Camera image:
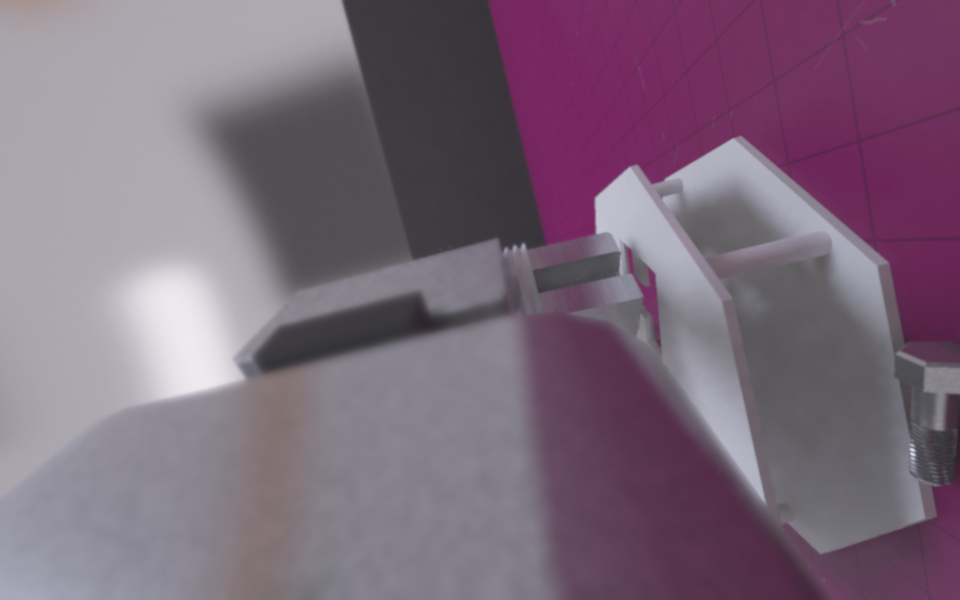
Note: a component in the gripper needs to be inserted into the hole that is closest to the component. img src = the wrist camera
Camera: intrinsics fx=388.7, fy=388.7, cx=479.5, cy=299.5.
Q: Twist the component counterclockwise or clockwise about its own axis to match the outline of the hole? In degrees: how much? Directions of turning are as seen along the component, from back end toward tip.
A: 23° counterclockwise
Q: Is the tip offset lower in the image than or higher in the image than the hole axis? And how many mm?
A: 3 mm higher
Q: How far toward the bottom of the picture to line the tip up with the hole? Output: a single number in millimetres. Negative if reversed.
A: 3
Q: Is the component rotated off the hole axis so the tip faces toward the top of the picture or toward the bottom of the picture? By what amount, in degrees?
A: 1° down
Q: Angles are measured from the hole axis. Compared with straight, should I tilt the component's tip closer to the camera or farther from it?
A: Closer to the camera.
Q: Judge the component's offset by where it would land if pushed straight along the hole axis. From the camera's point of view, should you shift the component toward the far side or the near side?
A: The far side
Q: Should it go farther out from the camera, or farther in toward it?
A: Farther out from the camera, 5 mm.
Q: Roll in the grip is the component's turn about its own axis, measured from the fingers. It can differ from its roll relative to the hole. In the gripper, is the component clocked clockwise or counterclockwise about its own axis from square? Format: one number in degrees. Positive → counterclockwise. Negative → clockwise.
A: -23
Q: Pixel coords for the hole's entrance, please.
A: (639, 297)
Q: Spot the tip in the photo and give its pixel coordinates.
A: (623, 291)
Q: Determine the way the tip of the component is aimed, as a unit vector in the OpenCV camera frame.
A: [0.97, -0.22, -0.09]
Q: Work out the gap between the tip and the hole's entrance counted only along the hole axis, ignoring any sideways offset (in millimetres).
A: 6
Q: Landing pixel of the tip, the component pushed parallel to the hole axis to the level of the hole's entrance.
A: (642, 287)
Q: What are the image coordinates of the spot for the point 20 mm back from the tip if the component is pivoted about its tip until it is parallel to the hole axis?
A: (557, 307)
